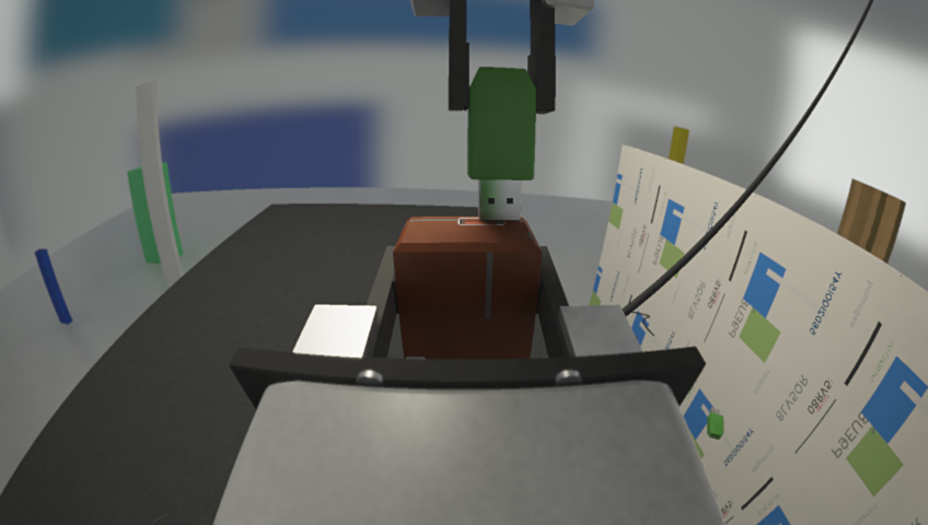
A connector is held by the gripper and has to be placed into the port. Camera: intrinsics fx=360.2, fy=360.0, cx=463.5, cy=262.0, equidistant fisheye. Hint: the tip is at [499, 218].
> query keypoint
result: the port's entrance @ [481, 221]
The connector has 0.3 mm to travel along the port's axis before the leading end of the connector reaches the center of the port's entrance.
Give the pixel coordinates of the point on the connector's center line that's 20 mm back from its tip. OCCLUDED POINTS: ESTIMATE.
[500, 150]
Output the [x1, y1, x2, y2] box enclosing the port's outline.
[459, 218, 504, 224]
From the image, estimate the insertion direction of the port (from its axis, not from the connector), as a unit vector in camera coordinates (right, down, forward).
[0.00, 0.91, 0.43]
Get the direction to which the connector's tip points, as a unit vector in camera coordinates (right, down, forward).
[0.00, 0.94, 0.34]
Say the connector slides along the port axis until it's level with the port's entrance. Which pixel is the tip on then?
[498, 219]
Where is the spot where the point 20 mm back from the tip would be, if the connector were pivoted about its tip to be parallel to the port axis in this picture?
[501, 150]
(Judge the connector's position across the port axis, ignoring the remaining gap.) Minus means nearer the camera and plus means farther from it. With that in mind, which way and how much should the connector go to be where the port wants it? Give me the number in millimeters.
-2.0 mm
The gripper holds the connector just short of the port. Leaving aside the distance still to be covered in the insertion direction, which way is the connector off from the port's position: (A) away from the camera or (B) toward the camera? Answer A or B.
A
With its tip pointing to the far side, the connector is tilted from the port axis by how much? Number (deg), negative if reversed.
-5
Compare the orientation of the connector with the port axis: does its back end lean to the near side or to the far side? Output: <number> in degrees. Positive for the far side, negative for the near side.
5
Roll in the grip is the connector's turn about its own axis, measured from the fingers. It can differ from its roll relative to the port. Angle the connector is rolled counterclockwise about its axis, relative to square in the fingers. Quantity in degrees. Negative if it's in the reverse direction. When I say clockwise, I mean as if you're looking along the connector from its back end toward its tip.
0
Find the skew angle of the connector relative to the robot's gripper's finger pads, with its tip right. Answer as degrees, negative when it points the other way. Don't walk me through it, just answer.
0
